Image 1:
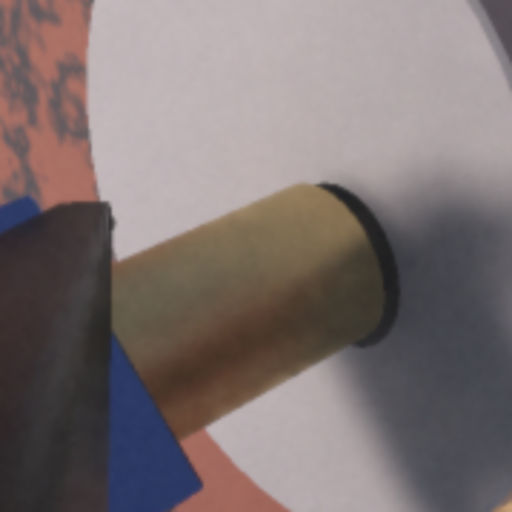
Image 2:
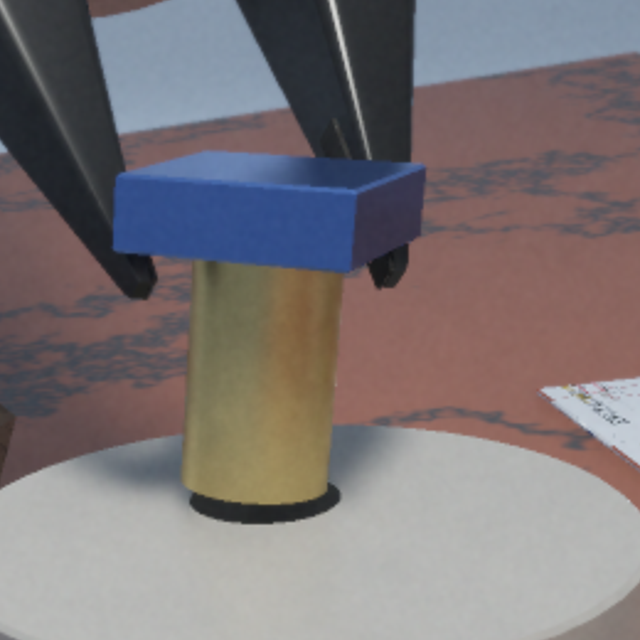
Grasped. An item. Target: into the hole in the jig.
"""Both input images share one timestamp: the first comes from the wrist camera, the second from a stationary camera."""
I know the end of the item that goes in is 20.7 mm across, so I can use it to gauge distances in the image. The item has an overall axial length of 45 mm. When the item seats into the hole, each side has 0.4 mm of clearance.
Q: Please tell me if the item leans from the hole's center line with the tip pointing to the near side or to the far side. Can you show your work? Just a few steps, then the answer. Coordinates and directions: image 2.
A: Tip at [253, 482]
30 mm back along its center line: [267, 276]
If it were straight, that would be at [244, 279]
The difference has a component of 2.5 px to the far side
At about 1.64 px/mm, that's 2.5 / 1.64 = 1.5 mm
Its tail end leans asin(1.5 / 30) = 3° that way, so its tip points to the near side
=> near side
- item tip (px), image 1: [327, 261]
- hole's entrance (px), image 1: [341, 266]
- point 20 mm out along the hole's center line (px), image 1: [206, 316]
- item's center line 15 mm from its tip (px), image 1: [227, 312]
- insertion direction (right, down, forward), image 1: [0.65, -0.25, 0.72]
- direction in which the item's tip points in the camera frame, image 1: [0.65, -0.36, 0.67]
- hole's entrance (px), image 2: [264, 497]
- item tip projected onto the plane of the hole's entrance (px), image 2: [254, 499]
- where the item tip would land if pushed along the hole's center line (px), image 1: [342, 256]
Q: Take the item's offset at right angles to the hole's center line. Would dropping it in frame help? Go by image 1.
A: Yes
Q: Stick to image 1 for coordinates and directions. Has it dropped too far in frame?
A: No
